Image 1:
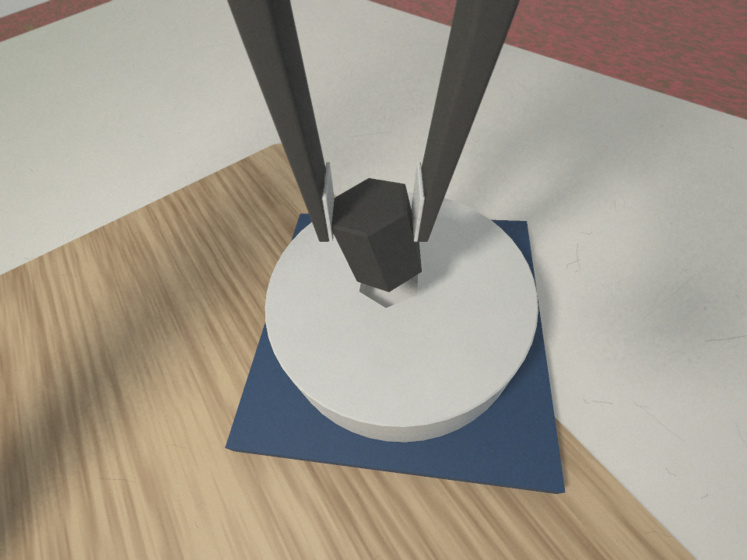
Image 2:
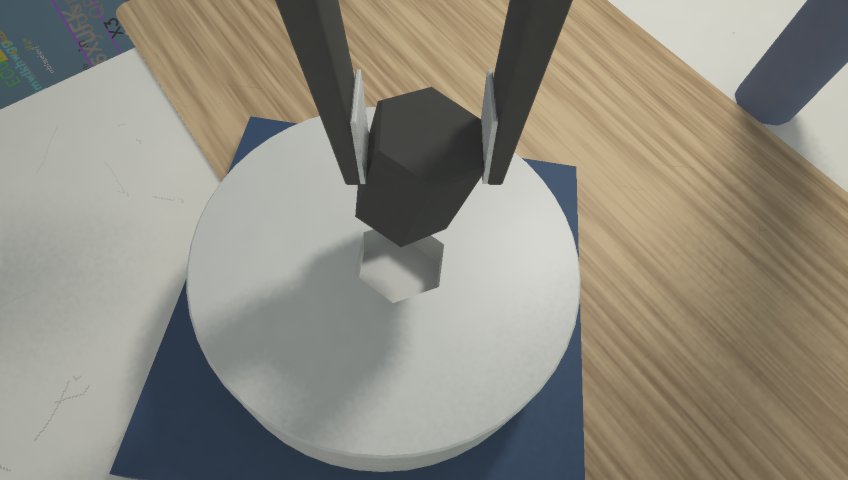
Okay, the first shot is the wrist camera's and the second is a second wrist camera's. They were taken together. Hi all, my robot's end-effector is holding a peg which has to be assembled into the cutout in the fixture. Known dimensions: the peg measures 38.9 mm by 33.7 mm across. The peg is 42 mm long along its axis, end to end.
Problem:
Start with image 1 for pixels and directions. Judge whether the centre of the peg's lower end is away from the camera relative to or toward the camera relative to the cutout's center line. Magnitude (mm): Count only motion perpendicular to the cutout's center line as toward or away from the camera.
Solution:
Toward, 9.1 mm

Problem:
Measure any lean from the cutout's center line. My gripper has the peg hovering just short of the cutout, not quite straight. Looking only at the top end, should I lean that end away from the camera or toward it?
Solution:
Toward the camera.

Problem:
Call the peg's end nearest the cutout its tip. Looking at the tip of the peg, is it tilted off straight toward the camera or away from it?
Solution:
Toward

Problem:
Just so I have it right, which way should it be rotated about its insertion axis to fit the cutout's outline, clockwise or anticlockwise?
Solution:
Clockwise

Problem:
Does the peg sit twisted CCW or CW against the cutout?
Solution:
It sits twisted 7.1° CCW.
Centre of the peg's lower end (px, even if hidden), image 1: [389, 263]
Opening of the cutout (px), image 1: [389, 279]
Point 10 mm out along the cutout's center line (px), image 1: [388, 270]
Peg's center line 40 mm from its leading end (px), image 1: [368, 206]
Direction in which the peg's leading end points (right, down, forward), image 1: [0.25, 0.59, 0.76]
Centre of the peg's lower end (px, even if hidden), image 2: [401, 201]
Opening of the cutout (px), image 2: [400, 258]
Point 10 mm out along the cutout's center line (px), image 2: [401, 247]
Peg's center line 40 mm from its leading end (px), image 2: [430, 137]
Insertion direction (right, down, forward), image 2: [-0.08, 0.49, 0.87]
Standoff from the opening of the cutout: 28.8 mm
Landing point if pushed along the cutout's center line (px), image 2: [398, 239]
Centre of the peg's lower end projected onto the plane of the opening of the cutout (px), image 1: [391, 292]

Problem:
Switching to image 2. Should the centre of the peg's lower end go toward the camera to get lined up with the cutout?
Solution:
Yes

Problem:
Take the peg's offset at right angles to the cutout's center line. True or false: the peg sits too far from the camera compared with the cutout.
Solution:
True
